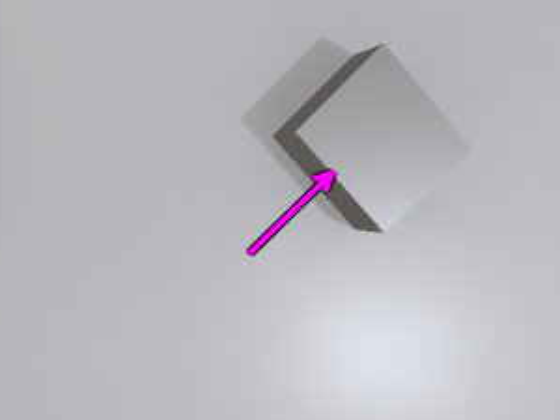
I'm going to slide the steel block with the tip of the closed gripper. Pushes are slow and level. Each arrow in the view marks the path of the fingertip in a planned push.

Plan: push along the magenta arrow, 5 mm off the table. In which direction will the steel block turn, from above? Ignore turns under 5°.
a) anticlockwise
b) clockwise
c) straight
c
